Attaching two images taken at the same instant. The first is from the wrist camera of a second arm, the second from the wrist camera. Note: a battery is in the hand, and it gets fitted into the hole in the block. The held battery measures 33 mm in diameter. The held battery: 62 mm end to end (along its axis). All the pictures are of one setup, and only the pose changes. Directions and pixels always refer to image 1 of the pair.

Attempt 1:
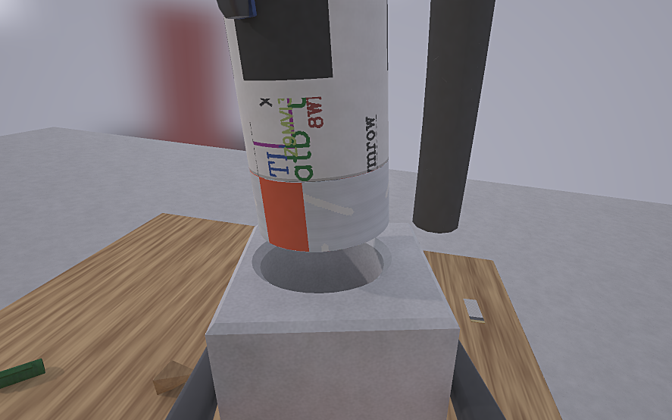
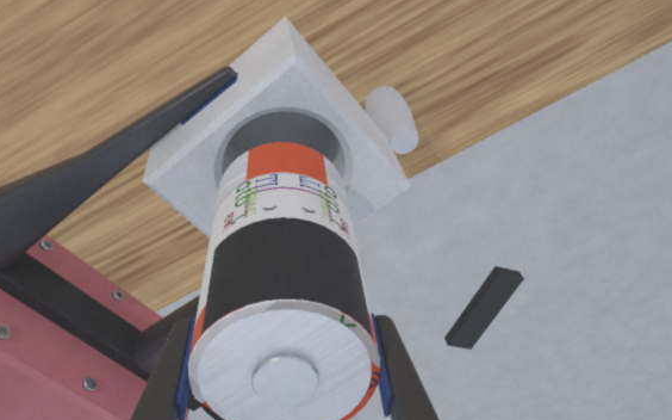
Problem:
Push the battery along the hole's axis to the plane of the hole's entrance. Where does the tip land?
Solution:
(325, 259)

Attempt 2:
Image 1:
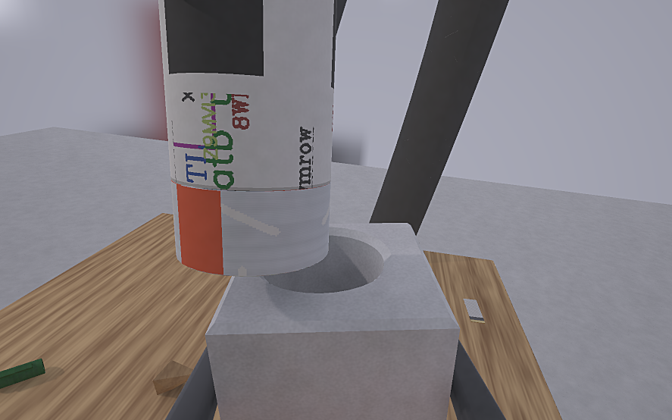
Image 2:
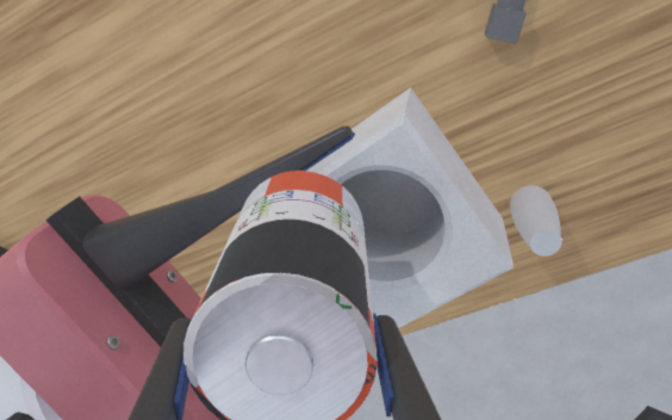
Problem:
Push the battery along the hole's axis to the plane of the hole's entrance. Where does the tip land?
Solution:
(259, 284)

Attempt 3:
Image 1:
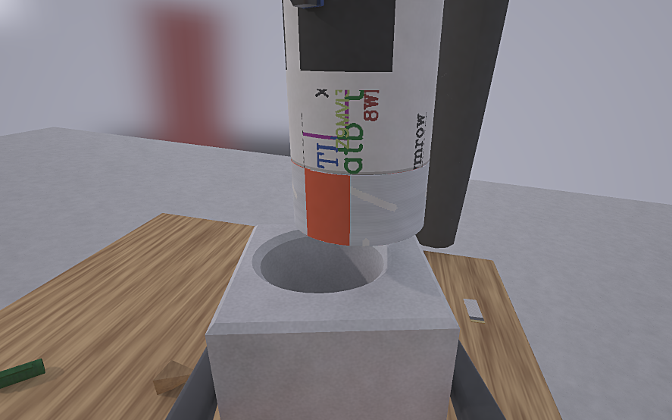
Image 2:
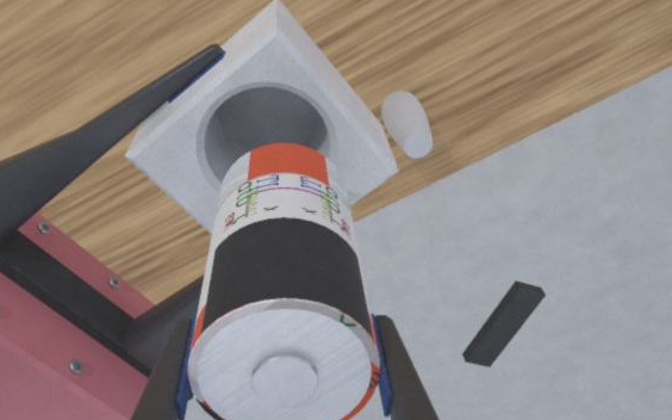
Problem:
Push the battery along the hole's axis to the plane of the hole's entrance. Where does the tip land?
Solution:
(358, 258)

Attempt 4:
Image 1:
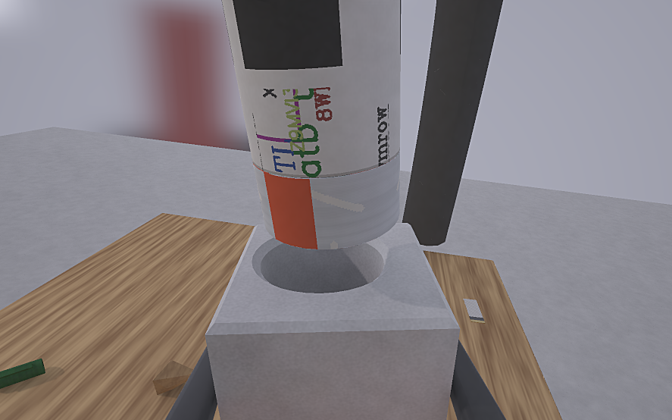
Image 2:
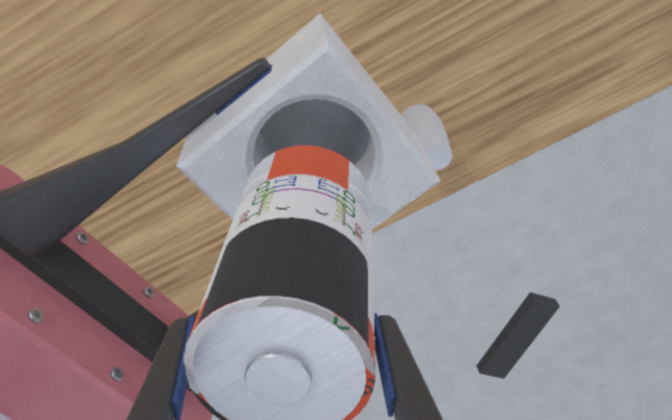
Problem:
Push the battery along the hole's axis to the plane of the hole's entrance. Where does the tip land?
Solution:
(332, 264)

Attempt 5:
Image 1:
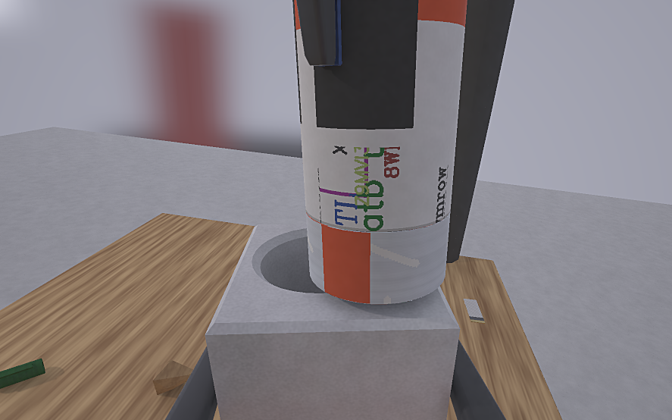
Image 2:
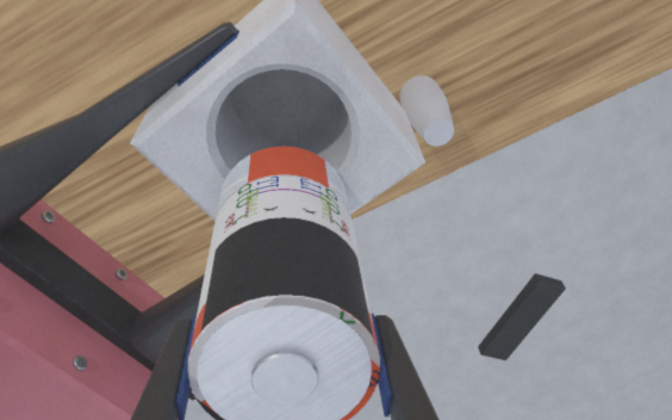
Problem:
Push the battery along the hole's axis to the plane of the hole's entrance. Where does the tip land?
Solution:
(376, 275)

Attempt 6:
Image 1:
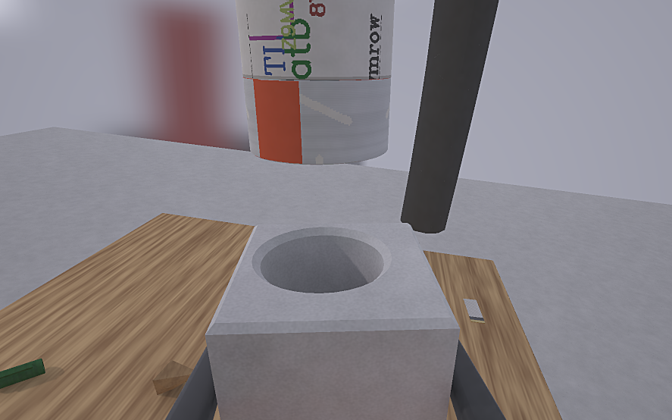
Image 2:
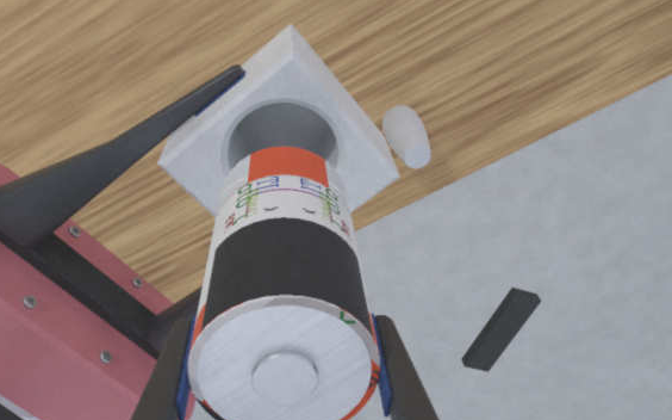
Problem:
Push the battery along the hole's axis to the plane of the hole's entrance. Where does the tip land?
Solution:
(322, 254)
